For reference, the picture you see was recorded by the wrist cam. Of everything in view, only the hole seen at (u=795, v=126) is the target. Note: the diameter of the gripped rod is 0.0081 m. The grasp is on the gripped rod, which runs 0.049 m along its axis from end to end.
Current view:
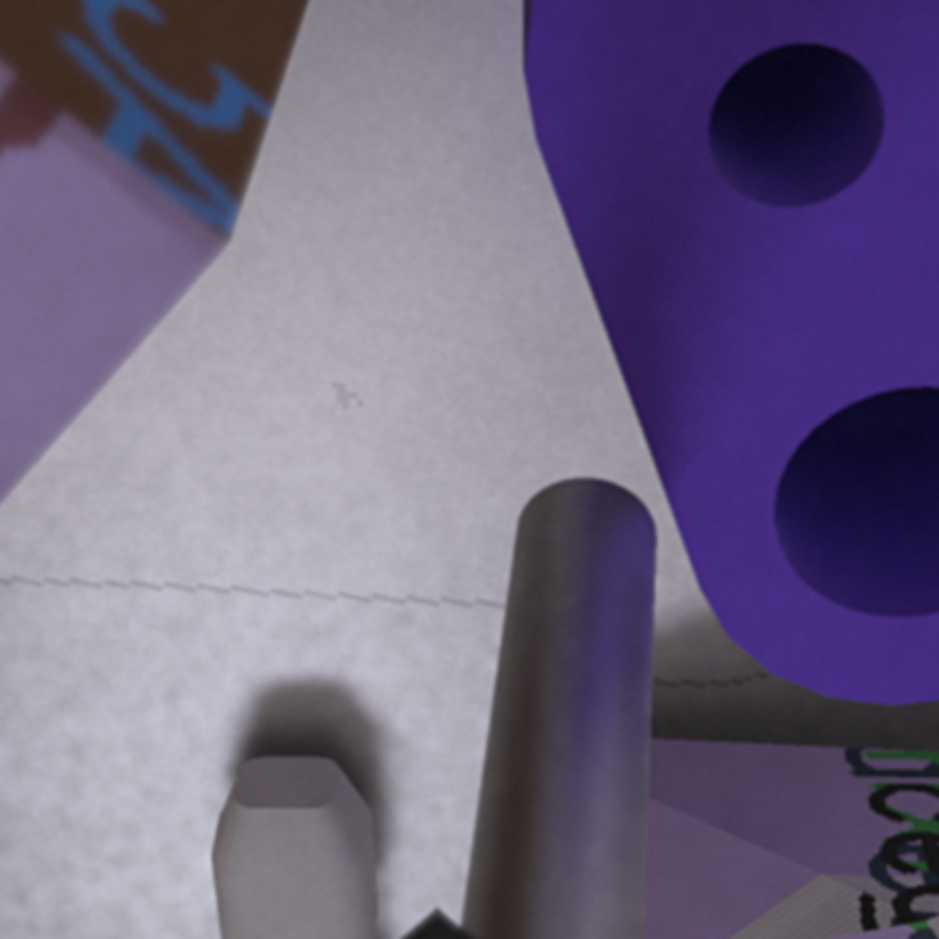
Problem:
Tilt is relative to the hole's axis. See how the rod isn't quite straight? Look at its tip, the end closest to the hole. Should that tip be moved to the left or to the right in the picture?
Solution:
Left

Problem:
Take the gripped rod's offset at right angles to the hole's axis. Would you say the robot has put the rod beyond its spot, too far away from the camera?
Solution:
Yes

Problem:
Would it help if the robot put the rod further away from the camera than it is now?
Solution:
No

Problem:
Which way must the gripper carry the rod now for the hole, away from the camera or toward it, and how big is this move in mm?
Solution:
Toward the camera, 21.9 mm.

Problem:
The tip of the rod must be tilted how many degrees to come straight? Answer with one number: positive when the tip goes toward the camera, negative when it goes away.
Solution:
-2.4°

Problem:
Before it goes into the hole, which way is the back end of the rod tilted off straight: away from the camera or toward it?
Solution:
The back end is tilted 2.4° away from the camera.

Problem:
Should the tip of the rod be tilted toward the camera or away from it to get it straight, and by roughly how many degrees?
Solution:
Away from the camera, 2.4°

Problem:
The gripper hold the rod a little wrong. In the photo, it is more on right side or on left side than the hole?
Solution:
Left side

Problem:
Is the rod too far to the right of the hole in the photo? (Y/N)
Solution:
N
